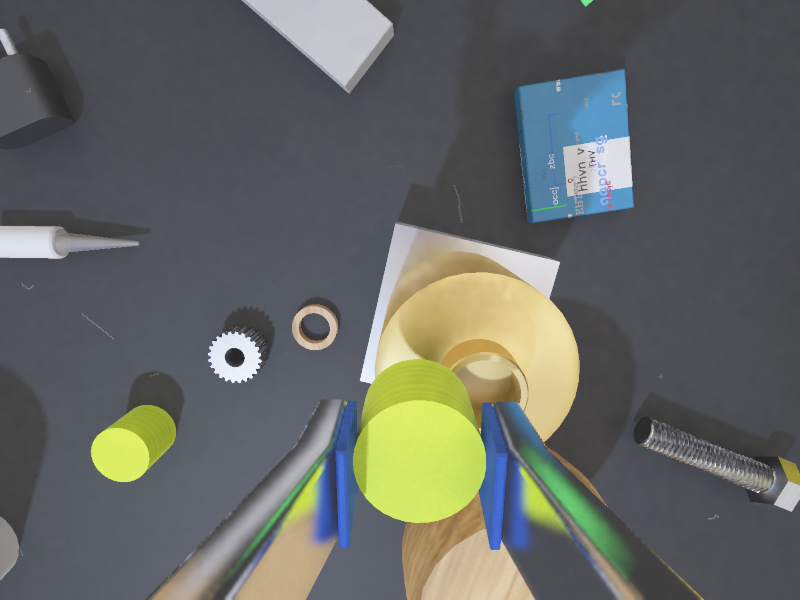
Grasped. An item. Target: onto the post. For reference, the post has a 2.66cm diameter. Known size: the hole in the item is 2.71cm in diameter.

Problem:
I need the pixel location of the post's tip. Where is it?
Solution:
[484, 395]

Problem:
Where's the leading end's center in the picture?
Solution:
[417, 409]

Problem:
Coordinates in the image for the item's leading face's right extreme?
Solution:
[469, 399]

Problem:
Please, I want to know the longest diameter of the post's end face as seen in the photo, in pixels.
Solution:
85 px

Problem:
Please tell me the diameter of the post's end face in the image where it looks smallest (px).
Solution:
79 px

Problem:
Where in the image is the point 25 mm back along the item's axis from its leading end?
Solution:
[419, 453]

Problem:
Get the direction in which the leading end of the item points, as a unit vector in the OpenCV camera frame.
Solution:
[0.02, -0.19, 0.98]

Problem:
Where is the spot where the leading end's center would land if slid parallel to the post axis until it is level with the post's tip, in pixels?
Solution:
[416, 396]

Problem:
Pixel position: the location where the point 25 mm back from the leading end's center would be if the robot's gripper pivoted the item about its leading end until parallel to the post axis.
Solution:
[418, 453]

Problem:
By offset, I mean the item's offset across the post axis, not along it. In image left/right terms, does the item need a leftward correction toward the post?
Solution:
No

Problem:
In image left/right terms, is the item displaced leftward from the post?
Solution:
Yes
